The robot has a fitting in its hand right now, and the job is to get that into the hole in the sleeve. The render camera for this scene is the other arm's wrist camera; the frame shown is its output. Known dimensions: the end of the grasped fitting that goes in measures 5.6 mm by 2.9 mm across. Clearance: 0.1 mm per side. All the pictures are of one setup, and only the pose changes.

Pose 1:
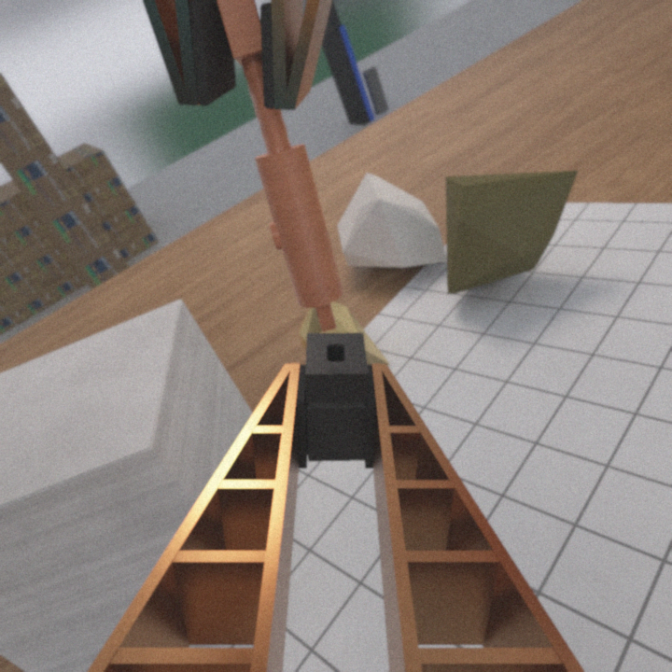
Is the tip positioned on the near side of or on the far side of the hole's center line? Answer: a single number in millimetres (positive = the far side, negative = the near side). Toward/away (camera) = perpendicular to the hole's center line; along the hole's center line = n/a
-0.7
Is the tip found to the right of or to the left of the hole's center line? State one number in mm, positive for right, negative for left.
-1.4
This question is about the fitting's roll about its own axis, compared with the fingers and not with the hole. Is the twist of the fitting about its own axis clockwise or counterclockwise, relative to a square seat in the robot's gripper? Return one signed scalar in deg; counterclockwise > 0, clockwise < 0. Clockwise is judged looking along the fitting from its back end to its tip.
10
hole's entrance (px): [336, 352]
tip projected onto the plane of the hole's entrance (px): [328, 354]
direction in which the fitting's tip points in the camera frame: [0.25, 0.90, 0.36]
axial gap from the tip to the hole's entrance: 6.8 mm

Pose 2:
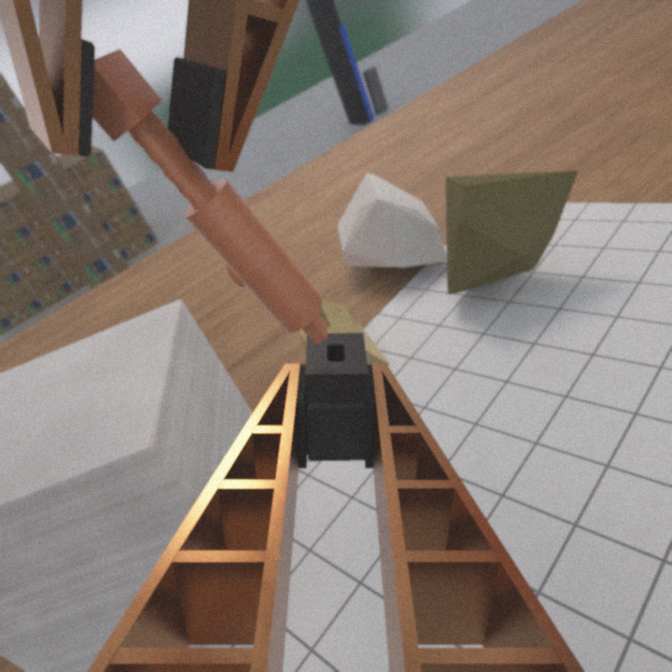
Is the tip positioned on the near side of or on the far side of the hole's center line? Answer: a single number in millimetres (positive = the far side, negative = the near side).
-2.0
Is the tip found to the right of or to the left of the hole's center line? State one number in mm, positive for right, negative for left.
-2.8
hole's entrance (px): [336, 352]
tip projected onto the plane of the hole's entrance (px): [322, 358]
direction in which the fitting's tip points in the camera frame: [0.57, 0.68, 0.46]
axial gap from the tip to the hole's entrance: 5.5 mm
